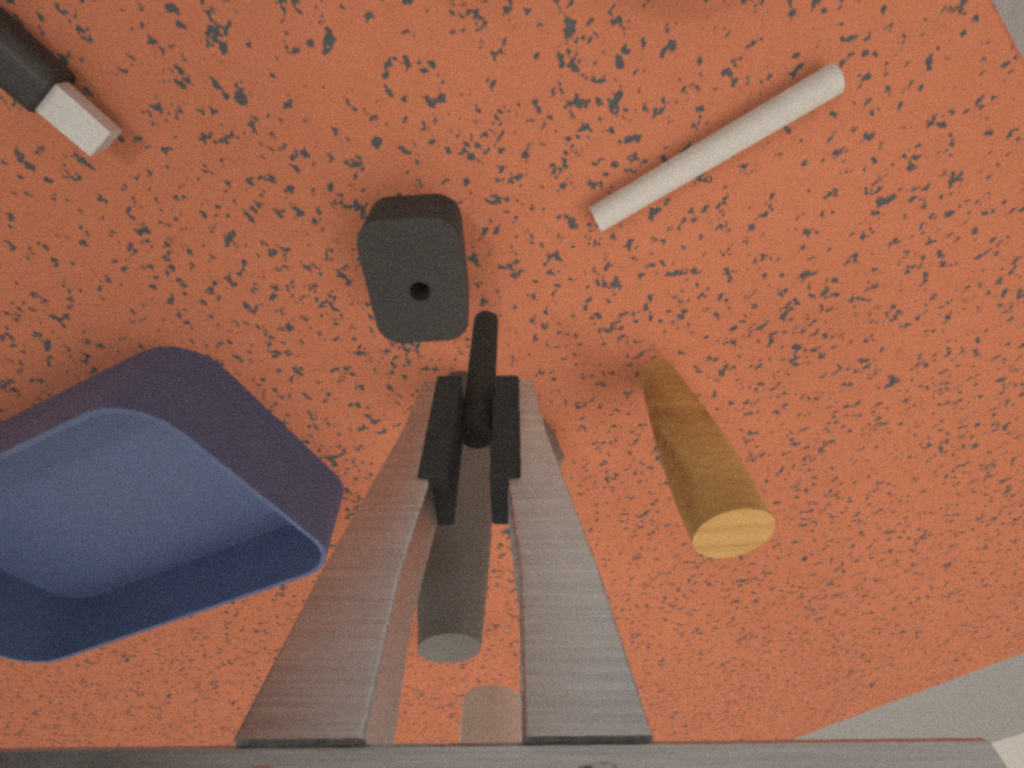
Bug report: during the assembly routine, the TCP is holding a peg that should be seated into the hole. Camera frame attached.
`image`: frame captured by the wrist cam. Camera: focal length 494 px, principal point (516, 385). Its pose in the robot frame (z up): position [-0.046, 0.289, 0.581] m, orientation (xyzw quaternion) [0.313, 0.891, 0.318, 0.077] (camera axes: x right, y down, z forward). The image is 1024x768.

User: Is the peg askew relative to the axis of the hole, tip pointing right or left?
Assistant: right
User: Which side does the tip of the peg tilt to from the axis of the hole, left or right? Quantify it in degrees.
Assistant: 3.2 deg right
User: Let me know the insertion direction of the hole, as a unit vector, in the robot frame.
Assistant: [0.00, 0.00, -1.00]
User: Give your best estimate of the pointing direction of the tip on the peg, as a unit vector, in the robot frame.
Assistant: [-0.03, 0.05, -1.00]
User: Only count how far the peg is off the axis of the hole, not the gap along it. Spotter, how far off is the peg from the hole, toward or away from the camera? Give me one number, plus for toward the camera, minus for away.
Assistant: +11.8 mm
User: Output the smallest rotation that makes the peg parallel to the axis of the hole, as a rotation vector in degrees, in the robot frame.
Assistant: [-3, -2, 0]
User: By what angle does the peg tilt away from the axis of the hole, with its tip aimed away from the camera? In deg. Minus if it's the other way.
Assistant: 0.4
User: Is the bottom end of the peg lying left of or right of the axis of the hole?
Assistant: right
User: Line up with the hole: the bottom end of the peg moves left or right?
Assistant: left
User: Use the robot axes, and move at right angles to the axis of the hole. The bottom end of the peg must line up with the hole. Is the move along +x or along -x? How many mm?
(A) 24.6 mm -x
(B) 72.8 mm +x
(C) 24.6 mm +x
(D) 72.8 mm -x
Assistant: C
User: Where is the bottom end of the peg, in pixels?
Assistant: (486, 321)
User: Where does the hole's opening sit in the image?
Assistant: (419, 292)
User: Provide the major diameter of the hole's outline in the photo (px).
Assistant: 22
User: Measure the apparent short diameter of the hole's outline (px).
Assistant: 19
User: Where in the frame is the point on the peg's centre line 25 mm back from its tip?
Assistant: (482, 367)
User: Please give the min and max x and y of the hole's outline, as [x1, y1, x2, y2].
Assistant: [409, 282, 430, 301]
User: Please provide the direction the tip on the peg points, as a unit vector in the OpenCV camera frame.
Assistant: [-0.01, -0.60, 0.80]
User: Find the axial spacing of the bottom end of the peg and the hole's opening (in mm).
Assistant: 36.8
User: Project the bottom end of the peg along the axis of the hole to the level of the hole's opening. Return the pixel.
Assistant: (484, 270)
